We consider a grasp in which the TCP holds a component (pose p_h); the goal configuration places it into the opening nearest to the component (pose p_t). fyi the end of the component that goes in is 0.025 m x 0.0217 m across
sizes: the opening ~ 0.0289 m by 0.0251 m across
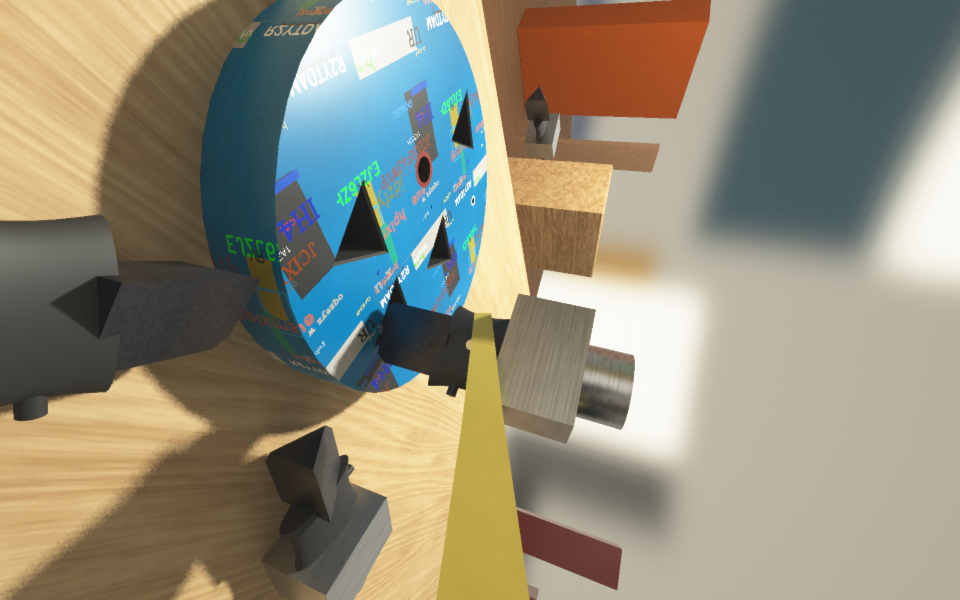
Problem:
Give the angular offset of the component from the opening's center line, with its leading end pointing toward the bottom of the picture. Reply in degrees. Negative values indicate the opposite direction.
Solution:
-1
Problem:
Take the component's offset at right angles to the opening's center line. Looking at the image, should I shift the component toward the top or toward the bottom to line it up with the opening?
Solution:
Shift it toward the top of the image.
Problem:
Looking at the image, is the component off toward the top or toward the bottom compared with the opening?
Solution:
It's off toward the bottom of the image.
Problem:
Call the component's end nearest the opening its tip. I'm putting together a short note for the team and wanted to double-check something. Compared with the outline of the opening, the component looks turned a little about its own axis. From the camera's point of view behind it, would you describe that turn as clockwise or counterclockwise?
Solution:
Counterclockwise
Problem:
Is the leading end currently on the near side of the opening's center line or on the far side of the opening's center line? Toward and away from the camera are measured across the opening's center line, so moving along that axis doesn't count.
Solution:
Near side
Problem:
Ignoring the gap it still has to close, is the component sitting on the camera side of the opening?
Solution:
Yes
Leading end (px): (389, 328)
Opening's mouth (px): (396, 315)
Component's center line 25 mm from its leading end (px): (442, 342)
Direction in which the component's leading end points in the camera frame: [-0.94, -0.20, 0.27]
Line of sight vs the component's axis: 61°
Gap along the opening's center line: 2 mm
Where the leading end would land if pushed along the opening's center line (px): (385, 327)
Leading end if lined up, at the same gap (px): (400, 316)
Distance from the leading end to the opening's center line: 9 mm
